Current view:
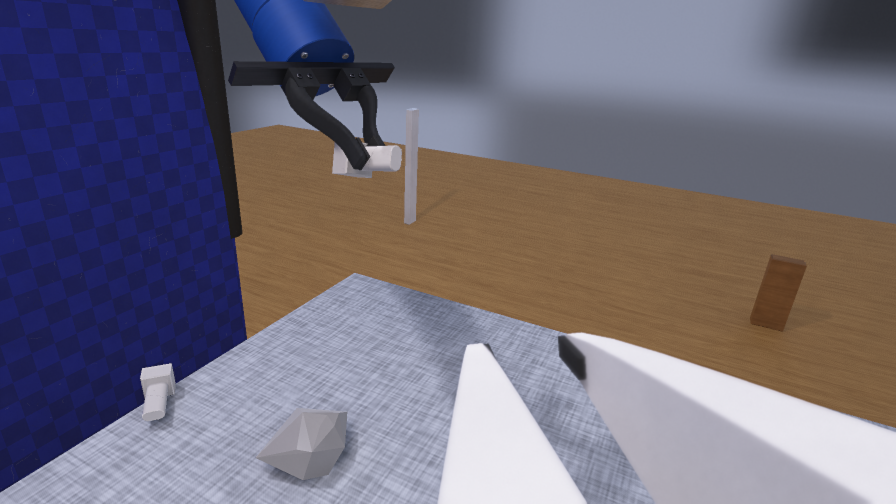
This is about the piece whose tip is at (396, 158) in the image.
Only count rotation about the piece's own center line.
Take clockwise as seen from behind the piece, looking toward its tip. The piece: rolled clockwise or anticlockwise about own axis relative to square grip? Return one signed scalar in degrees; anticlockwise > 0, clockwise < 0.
+15

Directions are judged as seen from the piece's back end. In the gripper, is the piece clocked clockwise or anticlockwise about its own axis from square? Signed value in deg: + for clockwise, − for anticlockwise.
-15
